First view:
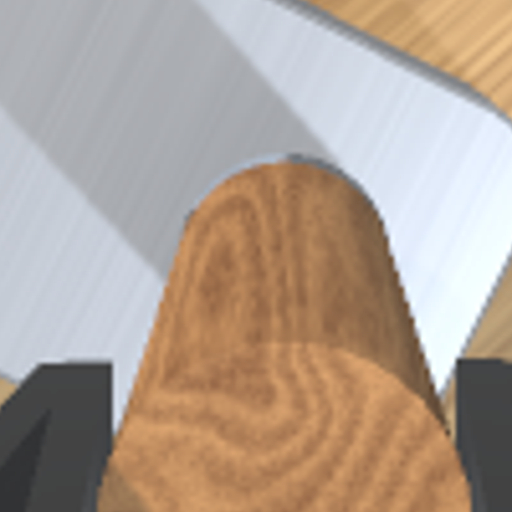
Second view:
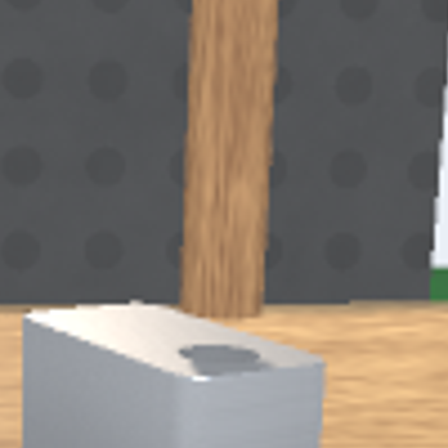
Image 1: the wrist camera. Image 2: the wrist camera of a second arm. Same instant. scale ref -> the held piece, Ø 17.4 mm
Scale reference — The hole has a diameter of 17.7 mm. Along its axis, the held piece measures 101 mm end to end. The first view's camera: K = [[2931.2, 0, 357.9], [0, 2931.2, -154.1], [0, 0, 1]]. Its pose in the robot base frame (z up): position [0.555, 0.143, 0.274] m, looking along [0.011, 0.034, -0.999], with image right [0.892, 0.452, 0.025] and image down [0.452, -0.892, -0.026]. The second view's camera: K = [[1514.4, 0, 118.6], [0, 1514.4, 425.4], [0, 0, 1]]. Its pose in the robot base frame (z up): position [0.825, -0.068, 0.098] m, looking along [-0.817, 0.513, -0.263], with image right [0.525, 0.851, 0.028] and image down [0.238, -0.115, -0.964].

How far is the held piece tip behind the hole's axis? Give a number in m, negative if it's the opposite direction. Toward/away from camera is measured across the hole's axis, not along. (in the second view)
0.000
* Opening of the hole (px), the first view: (284, 259)
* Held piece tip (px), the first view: (284, 270)
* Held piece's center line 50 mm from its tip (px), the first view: (284, 364)
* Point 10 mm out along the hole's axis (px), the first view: (284, 273)
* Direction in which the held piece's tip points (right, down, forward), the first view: [-0.03, 0.03, 1.00]
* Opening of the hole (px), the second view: (218, 353)
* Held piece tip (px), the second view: (220, 311)
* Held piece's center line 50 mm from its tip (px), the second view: (232, 69)
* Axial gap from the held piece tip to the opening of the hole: 0.009 m
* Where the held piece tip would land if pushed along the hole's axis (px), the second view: (218, 353)
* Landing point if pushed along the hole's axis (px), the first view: (284, 257)
